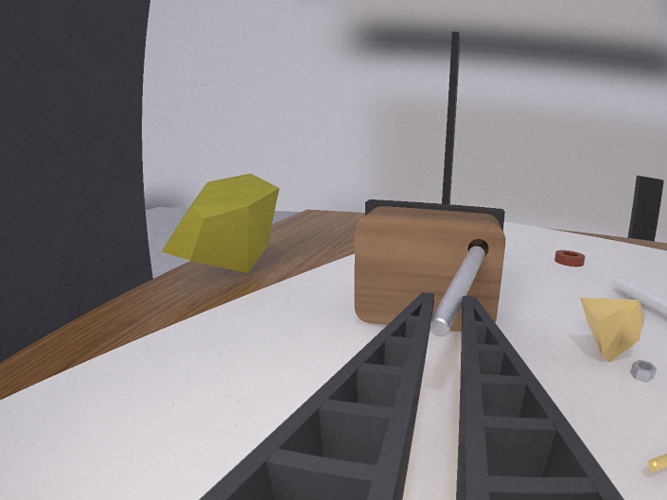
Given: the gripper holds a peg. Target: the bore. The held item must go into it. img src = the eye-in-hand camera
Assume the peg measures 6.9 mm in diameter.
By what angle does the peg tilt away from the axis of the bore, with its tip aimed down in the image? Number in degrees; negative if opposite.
-10

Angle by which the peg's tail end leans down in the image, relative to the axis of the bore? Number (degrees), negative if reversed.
+10

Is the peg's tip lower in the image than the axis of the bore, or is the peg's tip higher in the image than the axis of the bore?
lower

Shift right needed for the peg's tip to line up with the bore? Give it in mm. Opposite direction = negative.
+0.7

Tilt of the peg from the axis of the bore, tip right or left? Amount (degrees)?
right, 13 degrees
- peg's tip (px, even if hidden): (477, 253)
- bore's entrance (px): (478, 249)
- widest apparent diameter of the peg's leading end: 14 px
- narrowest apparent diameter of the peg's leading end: 12 px
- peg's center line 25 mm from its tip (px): (463, 279)
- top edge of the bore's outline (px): (478, 238)
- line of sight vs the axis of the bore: 15 degrees
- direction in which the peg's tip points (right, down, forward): [0.32, -0.45, 0.83]
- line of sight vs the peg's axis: 27 degrees

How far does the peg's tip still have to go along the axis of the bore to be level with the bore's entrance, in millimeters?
Unclear when looking along the axis: about 0 to 11 mm. A look from the side would help.
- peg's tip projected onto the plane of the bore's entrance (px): (476, 250)
